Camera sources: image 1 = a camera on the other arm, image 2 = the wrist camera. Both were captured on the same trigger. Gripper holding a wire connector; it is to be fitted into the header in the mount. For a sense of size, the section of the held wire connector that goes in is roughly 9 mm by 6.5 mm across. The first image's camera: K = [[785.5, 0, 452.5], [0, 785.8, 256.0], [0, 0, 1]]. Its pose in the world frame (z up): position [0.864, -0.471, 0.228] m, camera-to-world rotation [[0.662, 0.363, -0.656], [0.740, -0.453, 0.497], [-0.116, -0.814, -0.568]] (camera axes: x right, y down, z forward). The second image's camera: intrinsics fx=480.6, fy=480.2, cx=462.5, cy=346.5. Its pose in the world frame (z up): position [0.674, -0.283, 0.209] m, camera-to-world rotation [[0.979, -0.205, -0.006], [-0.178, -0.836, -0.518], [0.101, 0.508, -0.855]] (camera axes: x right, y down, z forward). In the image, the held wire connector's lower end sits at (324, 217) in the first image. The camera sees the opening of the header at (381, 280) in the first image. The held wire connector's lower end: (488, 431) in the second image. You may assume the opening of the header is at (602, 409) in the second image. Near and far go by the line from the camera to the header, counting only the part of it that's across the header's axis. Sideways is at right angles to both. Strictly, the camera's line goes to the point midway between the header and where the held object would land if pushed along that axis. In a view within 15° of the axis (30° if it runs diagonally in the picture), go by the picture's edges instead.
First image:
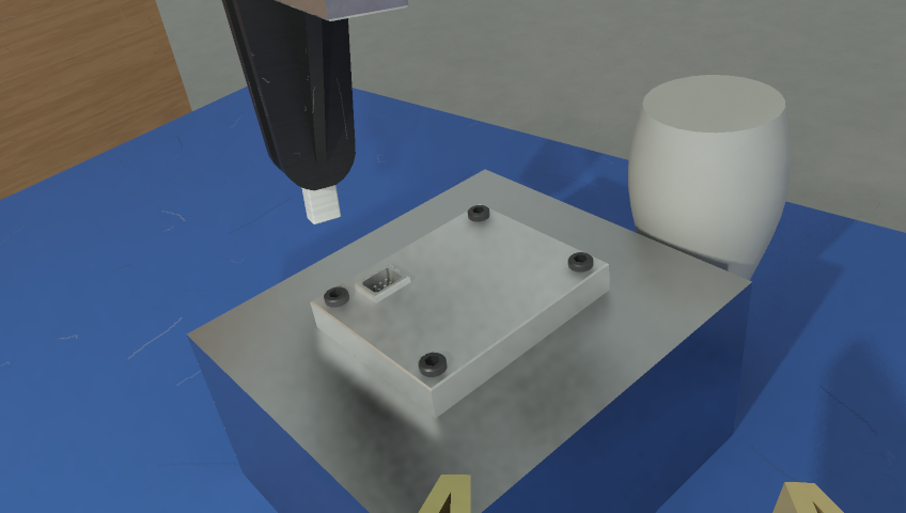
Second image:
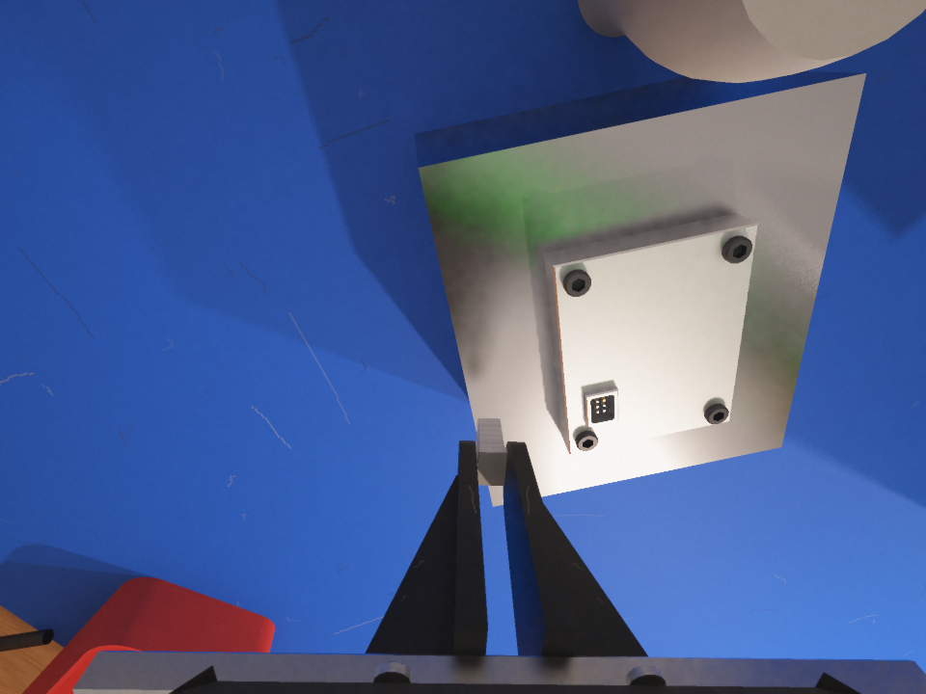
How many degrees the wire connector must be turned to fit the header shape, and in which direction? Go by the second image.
13° counterclockwise
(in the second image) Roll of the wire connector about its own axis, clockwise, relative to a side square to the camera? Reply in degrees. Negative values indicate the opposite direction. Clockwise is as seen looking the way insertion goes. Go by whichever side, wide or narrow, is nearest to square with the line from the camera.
8
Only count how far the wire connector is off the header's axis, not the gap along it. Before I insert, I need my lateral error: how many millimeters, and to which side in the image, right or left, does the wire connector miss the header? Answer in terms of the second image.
32.9 mm, left
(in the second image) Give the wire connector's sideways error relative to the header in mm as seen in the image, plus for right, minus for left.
-32.9 mm
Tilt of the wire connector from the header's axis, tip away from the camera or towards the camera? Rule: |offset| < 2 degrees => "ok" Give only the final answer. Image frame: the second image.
Away
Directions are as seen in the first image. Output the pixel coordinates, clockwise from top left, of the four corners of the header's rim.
(360, 283), (387, 267), (403, 276), (375, 293)
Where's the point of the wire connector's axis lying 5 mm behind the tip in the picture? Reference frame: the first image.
(321, 202)
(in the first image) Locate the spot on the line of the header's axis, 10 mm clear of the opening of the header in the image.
(375, 250)
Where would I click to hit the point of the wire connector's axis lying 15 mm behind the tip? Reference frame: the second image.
(491, 465)
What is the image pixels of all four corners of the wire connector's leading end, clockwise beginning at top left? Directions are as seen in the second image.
(477, 417), (500, 417), (498, 444), (475, 443)
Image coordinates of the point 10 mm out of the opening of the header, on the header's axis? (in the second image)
(615, 431)
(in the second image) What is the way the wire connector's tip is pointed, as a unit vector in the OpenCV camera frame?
[-0.01, -0.43, 0.90]
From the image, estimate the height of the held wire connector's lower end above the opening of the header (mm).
4.6 mm
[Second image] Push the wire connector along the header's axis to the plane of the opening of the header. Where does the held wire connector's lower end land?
(485, 420)
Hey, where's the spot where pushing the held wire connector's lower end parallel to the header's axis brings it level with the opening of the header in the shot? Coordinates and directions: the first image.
(327, 230)
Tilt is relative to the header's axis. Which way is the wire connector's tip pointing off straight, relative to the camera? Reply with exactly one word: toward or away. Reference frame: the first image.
toward
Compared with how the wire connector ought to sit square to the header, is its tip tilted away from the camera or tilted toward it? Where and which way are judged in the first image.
Toward it
